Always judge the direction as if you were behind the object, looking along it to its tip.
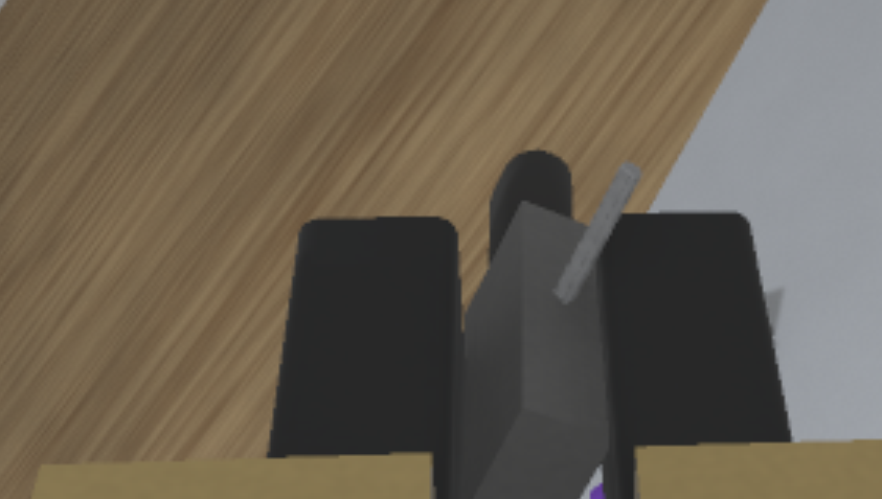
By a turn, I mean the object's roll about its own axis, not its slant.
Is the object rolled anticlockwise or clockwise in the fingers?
clockwise
